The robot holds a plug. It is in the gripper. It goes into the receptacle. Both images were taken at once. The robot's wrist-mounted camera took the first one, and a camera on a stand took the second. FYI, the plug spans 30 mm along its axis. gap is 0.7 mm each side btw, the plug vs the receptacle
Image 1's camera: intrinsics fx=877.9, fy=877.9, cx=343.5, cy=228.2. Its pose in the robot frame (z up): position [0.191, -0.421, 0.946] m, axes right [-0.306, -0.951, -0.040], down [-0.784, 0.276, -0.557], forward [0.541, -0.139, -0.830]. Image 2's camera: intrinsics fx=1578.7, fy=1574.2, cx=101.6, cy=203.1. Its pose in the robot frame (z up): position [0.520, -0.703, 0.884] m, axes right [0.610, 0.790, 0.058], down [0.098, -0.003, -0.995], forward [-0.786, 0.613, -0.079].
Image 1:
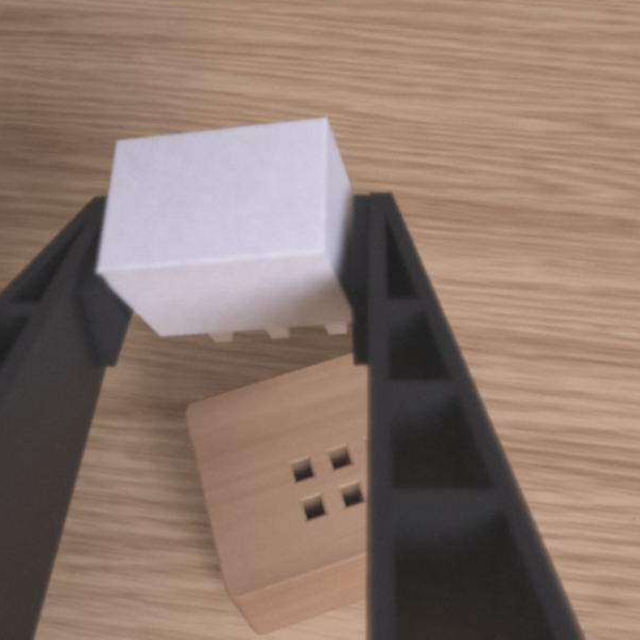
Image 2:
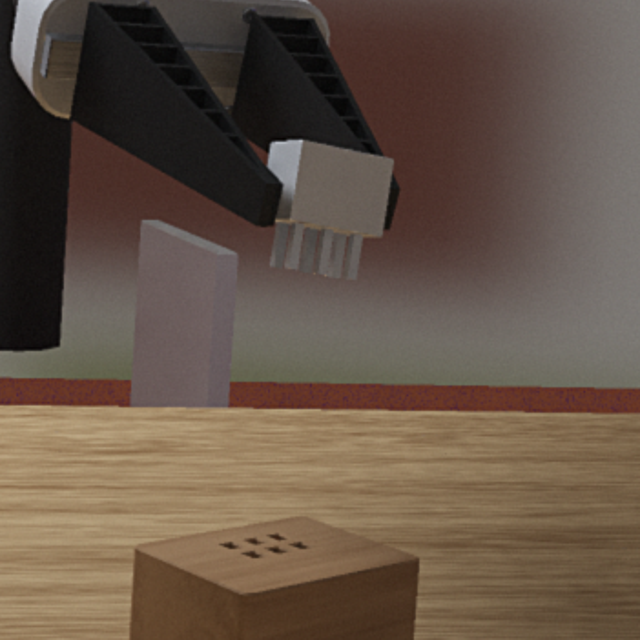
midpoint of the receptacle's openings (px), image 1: [345, 475]
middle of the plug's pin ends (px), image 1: [281, 302]
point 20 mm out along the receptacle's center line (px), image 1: [341, 439]
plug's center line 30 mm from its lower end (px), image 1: [214, 193]
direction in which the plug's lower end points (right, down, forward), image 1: [0.18, 0.47, 0.86]
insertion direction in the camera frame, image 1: [0.04, 0.56, 0.83]
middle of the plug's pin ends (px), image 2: [312, 273]
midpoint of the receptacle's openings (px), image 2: [267, 545]
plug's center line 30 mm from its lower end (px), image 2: [331, 152]
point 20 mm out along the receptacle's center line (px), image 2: [272, 466]
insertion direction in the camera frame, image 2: [-0.06, 1.00, 0.08]
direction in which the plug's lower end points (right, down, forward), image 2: [-0.16, 0.99, -0.06]
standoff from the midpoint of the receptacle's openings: 68.2 mm
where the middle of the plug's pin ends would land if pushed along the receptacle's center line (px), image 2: [293, 546]
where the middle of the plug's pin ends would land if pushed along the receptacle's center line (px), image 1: [314, 465]
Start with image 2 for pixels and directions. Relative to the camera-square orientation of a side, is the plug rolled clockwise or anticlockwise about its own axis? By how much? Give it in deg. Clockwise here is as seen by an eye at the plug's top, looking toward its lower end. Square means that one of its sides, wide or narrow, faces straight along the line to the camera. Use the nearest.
anticlockwise, 27 degrees
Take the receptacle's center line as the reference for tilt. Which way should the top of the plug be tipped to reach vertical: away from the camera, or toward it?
toward
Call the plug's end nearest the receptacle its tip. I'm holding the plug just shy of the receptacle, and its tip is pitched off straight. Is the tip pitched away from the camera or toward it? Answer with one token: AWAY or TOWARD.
TOWARD
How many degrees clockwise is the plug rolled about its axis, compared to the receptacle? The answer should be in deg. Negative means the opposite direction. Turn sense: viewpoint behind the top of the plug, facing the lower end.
19
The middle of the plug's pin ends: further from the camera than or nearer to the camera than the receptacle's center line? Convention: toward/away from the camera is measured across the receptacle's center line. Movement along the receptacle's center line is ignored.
further
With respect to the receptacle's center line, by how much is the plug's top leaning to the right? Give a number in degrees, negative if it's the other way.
5
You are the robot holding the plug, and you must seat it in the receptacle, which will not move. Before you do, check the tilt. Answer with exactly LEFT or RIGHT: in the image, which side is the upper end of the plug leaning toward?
RIGHT
